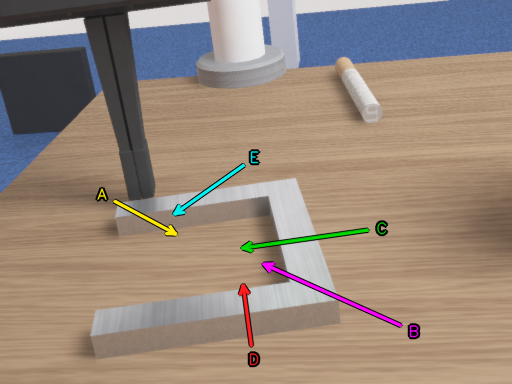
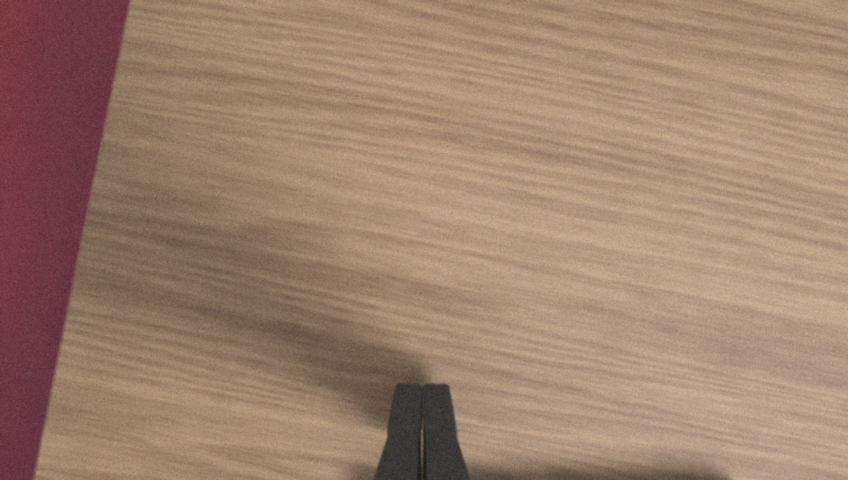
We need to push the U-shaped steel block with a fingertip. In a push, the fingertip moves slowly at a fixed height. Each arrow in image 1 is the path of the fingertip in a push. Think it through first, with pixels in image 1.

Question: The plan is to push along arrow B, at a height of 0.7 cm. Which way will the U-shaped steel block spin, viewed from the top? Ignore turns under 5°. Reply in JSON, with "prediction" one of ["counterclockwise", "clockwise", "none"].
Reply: Center of mass: (237, 250)
Path: (400, 325) to (264, 264)
Looking along the push, its line passes 0.2 cm left of the center of mass.
The fingertip meets that side 51° from head-on, so it slides along it, and the force ends up left of the center of mass.
That turns it clockwise.
Answer: {"prediction": "clockwise"}
